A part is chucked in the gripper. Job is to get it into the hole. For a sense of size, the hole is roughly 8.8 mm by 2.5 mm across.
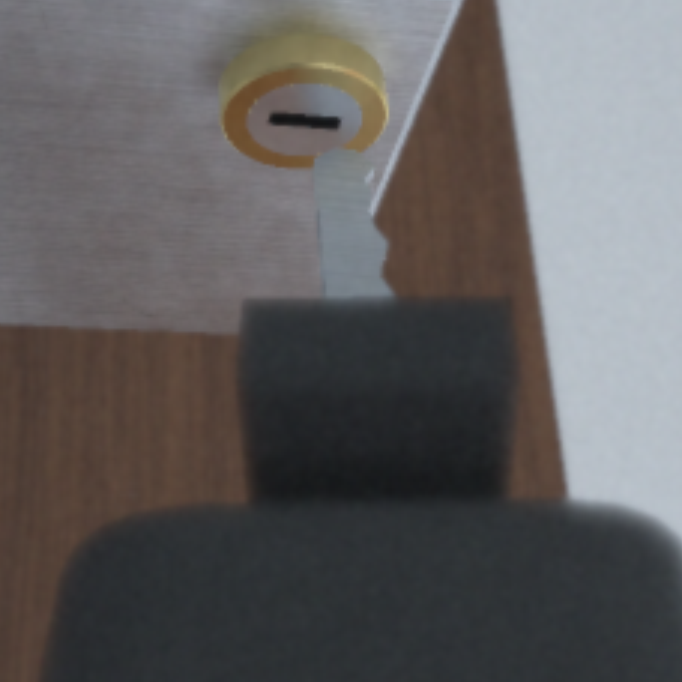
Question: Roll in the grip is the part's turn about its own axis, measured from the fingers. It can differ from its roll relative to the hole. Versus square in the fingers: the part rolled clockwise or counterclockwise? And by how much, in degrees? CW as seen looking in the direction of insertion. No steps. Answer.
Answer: clockwise, 12 degrees
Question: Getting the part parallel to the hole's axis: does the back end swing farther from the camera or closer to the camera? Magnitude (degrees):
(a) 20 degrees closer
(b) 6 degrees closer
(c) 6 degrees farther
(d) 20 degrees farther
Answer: d
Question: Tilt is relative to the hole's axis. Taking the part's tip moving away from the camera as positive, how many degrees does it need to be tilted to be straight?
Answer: -20°
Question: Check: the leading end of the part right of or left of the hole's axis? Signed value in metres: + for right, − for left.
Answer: 0.0045
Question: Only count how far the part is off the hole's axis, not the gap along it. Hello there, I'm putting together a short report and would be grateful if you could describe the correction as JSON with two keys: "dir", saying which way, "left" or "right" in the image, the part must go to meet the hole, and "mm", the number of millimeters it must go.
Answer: {"dir": "left", "mm": 4.5}
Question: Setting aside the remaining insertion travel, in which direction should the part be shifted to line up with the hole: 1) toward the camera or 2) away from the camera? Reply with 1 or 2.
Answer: 1
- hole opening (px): (304, 120)
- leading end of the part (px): (344, 155)
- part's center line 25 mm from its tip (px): (358, 278)
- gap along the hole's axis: 0.0022 m
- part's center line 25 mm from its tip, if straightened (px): (361, 329)
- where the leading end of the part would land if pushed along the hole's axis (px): (343, 141)
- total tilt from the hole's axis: 20 degrees
